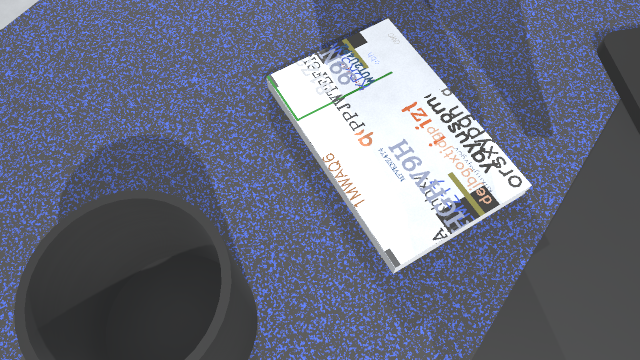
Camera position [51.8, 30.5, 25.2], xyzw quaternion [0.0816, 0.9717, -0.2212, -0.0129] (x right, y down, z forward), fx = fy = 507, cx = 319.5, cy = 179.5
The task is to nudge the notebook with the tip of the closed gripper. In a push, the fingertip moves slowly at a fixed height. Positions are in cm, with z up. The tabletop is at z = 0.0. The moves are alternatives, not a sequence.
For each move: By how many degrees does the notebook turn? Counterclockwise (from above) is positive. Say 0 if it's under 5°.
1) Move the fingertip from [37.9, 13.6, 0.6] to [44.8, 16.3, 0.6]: 0
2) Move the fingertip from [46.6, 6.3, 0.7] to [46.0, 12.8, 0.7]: 0
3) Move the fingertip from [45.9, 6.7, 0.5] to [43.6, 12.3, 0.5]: -16
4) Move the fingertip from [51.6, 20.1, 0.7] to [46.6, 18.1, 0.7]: 11
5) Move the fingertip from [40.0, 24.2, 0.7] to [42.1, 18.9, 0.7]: 11
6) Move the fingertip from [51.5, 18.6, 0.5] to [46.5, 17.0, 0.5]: 0
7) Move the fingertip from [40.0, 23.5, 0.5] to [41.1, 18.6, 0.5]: 16
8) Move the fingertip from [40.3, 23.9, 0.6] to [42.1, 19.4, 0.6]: 9
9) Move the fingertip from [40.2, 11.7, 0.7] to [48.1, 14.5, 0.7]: 37
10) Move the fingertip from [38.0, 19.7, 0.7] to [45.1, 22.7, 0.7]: -36
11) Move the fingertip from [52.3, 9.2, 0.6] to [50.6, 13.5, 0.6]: 10
